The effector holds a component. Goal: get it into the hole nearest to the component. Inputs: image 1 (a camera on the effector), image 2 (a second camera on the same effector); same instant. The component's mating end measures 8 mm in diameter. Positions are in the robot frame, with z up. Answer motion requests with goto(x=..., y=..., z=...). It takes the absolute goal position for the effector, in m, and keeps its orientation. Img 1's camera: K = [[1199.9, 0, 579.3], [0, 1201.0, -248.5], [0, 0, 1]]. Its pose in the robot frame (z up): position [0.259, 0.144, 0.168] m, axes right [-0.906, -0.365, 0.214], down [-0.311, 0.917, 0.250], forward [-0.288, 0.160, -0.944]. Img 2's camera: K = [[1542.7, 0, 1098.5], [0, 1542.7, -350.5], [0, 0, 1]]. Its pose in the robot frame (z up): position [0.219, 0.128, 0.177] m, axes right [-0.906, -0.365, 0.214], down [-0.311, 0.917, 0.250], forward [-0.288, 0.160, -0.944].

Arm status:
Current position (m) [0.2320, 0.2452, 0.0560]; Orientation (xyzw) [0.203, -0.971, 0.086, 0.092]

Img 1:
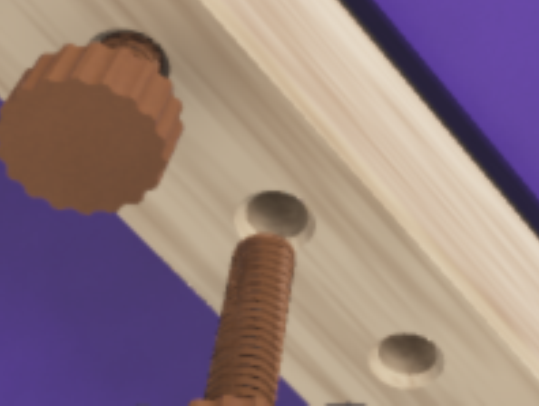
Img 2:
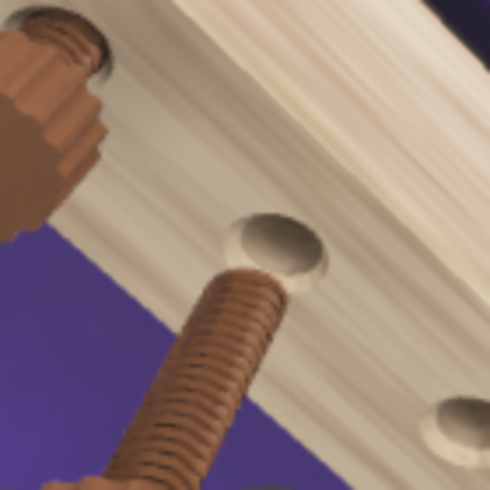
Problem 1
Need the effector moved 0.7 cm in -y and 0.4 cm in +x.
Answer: goto(x=0.2360, y=0.2382, z=0.0560)
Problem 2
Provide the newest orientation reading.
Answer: [0.203, -0.971, 0.086, 0.092]
